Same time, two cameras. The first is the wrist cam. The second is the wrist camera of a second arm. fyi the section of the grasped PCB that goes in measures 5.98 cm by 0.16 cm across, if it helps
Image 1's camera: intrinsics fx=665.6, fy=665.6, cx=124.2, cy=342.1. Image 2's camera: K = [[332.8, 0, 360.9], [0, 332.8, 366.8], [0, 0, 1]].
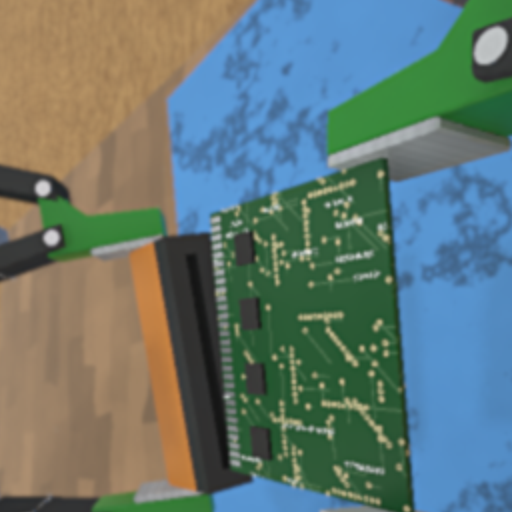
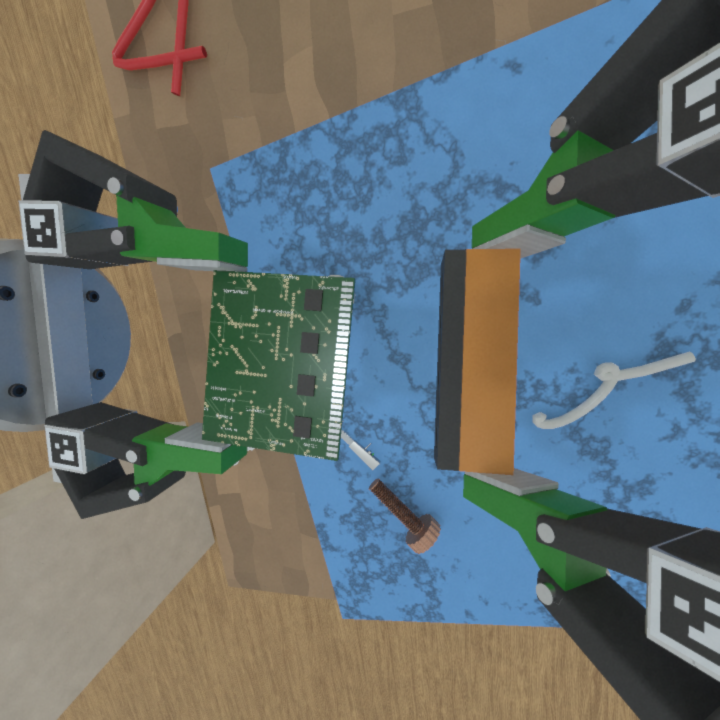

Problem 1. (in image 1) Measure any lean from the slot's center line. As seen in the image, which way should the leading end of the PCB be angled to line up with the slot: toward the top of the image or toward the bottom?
bottom
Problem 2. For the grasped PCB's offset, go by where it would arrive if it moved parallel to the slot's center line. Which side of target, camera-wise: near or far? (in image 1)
Near.
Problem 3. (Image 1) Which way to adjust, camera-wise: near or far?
Far.
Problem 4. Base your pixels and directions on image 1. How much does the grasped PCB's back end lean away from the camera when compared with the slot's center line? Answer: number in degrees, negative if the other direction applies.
2
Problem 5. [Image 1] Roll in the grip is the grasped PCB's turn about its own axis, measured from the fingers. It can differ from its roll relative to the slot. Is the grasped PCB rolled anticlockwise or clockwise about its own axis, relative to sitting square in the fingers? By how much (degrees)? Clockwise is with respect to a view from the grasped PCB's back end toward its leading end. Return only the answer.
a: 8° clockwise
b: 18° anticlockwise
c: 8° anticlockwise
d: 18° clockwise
c
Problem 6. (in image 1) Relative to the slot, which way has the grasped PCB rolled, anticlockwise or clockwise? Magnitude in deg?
3° clockwise
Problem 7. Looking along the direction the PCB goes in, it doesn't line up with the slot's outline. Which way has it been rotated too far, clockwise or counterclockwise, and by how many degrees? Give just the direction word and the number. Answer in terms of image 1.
clockwise 3
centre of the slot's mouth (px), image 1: [209, 361]
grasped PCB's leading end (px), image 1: [222, 342]
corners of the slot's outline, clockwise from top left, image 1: [185, 254], [196, 252], [233, 467], [222, 470]
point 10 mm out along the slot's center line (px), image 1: [228, 359]
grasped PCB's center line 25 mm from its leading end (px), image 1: [295, 340]
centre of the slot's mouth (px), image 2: [439, 359]
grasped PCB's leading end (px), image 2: [346, 370]
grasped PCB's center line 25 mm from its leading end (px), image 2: [275, 363]
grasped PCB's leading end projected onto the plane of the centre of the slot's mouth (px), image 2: [442, 374]
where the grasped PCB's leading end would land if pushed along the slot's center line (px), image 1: [162, 350]
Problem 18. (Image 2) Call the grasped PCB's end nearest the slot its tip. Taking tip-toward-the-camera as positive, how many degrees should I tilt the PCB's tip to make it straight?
-2 degrees
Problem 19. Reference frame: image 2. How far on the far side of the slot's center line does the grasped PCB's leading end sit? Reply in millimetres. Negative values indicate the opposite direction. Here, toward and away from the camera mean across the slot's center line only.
-14.4
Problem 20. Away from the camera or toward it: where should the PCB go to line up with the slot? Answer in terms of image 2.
Away from it
